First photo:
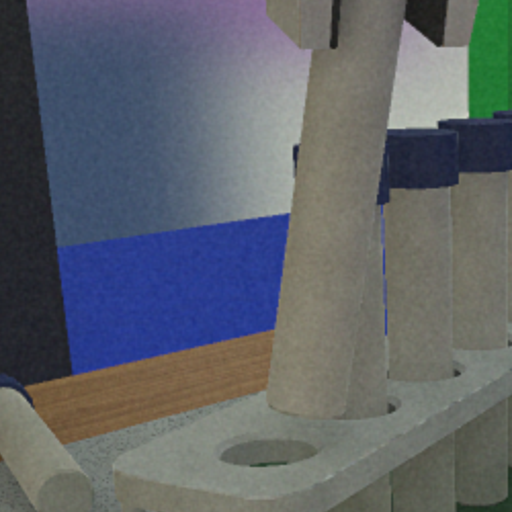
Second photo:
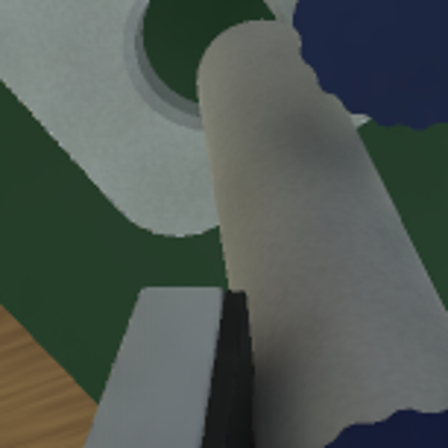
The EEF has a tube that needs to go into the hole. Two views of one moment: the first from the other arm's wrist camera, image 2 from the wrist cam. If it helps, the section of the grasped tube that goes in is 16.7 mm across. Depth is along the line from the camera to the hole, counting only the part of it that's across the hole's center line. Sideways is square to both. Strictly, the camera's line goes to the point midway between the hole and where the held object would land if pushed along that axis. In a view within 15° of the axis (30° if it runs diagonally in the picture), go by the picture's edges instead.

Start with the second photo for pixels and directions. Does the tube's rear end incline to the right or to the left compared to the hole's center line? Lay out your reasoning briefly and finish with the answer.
Tip at (260, 79)
50 mm back along its center line: (312, 242)
If it were straight, that would be at (205, 241)
The difference has a component of 98.7 px to the right
At about 10.73 px/mm, that's 98.7 / 10.73 = 9.2 mm
Its rear end leans asin(9.2 / 50) = 11° that way, so its tip points to the left
Answer: Right
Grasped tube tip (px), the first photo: (304, 410)
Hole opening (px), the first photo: (268, 447)
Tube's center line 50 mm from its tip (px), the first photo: (338, 170)
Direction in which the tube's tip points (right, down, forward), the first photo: [-0.17, 0.95, 0.26]
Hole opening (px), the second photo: (207, 51)
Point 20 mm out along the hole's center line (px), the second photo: (184, 97)
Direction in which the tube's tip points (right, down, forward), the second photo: [-0.20, -0.36, 0.91]
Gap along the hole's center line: 7.7 mm
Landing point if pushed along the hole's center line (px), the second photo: (266, 62)
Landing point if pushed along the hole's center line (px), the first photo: (306, 444)
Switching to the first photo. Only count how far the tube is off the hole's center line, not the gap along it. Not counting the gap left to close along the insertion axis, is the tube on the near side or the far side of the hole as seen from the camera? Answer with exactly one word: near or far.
far
